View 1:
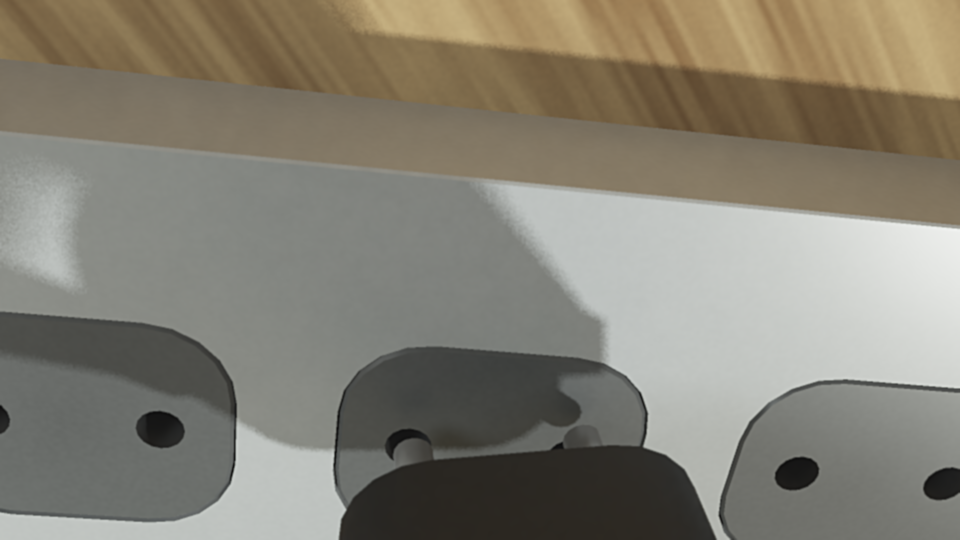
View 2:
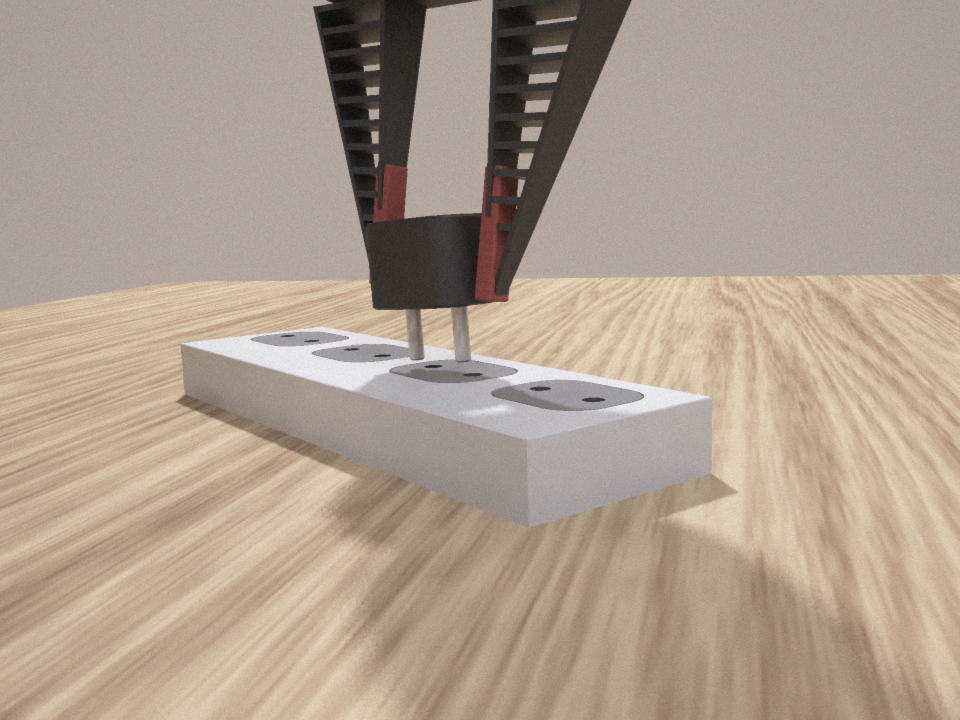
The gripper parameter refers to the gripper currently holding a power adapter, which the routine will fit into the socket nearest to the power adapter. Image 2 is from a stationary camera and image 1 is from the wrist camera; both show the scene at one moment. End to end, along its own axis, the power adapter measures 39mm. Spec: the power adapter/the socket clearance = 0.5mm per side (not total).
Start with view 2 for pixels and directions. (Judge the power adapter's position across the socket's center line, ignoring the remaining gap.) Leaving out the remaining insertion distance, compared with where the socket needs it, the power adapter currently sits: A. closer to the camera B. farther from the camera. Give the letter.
A

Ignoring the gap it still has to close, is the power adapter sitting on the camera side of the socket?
Yes

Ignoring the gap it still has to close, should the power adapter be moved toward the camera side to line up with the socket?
No

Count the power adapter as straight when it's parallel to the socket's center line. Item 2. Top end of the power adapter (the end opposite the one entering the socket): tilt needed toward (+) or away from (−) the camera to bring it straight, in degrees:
3°

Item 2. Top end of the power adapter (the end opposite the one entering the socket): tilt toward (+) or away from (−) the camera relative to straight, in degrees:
-3°

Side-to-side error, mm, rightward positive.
-3 mm

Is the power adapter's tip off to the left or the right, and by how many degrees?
The right, 2°
